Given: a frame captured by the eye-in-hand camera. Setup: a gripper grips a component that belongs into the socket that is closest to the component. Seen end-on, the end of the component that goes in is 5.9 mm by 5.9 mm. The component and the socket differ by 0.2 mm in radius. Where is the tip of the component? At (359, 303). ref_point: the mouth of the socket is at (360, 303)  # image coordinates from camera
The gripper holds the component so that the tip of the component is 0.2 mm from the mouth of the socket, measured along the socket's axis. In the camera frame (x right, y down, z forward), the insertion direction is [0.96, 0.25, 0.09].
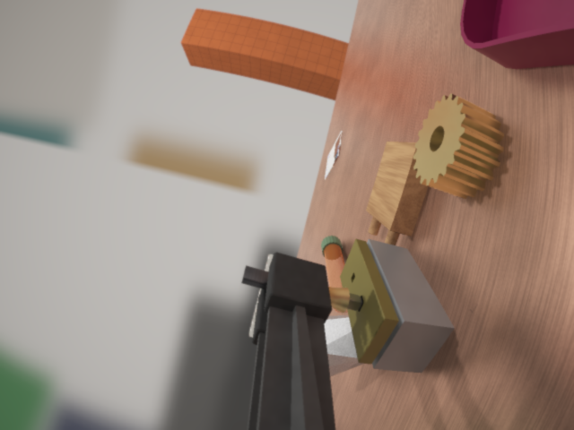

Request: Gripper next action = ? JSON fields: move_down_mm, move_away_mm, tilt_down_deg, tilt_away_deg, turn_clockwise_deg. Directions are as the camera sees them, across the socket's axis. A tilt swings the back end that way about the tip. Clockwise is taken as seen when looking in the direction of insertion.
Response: {"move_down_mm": -0.1, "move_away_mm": 0.1, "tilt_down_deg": 2, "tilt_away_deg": 2, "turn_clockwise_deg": -1}
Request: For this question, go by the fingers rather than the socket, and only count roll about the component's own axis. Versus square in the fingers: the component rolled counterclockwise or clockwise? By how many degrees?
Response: Hard to tell from this view: probably between 25.0 degrees clockwise and 11.0 degrees counterclockwise. I'd look again from closer, or from another side.
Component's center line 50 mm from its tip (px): (251, 276)
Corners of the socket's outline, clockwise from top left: (361, 294), (364, 302), (358, 313), (356, 304)
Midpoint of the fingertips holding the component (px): (290, 283)
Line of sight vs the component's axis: 66.9 degrees
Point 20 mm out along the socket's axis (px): (318, 295)
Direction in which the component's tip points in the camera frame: [0.95, 0.28, 0.11]
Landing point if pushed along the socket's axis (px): (360, 303)
